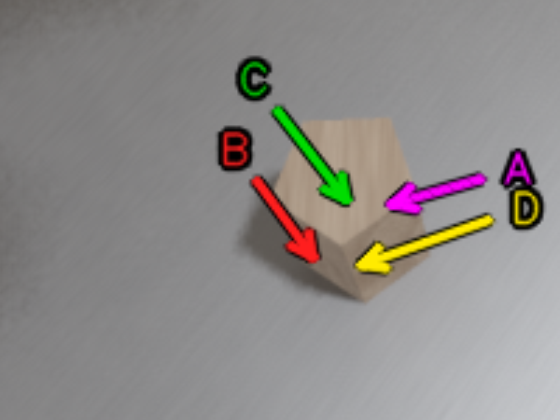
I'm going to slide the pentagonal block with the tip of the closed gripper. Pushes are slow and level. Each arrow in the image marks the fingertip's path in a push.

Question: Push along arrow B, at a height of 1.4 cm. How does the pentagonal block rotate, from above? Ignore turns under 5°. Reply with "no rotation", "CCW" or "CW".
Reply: CCW
